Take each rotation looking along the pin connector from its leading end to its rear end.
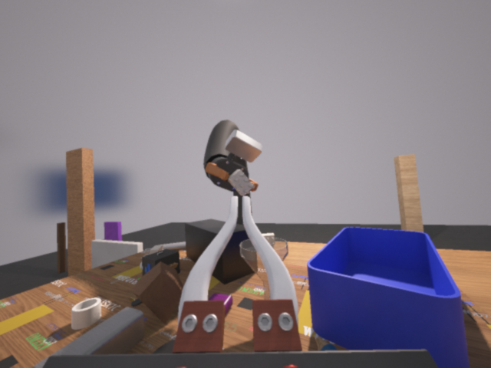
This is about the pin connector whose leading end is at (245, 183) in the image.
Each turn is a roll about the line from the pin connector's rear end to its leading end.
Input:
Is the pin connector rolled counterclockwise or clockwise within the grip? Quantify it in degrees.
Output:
27 degrees clockwise

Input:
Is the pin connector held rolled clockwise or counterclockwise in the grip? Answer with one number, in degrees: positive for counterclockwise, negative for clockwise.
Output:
-27
